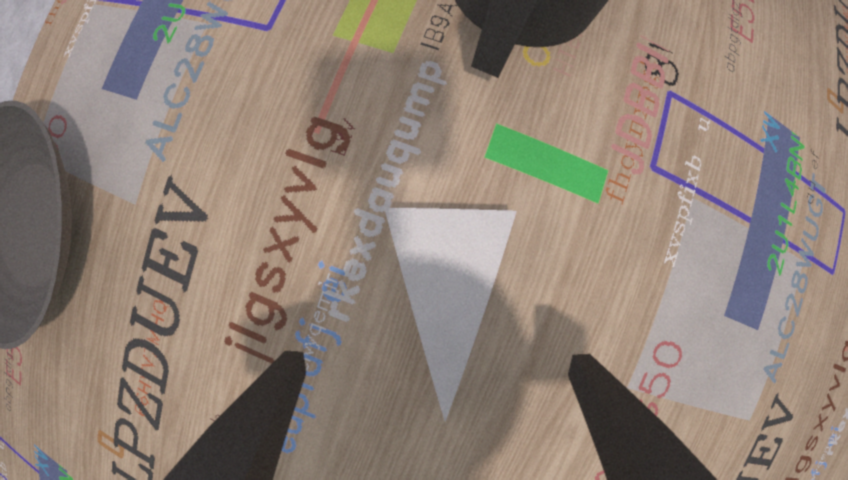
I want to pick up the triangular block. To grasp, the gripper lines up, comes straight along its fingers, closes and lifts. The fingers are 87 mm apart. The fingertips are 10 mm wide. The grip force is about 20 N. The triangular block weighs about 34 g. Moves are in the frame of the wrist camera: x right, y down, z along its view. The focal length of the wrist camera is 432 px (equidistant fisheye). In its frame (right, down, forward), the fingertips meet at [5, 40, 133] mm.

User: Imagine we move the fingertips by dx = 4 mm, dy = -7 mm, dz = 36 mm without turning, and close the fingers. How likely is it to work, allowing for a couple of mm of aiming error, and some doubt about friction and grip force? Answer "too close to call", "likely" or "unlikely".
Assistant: too close to call

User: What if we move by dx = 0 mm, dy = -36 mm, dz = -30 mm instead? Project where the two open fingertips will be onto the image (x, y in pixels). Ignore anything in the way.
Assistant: [269, 255] and [612, 261]

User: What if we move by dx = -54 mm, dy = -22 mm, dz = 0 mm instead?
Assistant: [161, 288] and [404, 300]

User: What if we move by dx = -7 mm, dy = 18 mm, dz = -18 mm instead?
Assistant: [271, 431] and [561, 436]

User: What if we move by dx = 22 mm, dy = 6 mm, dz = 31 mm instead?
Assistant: [381, 357] and [595, 354]

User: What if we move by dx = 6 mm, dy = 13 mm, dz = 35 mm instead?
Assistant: [343, 368] and [555, 369]

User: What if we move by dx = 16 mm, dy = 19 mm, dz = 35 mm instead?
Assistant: [368, 384] and [576, 382]
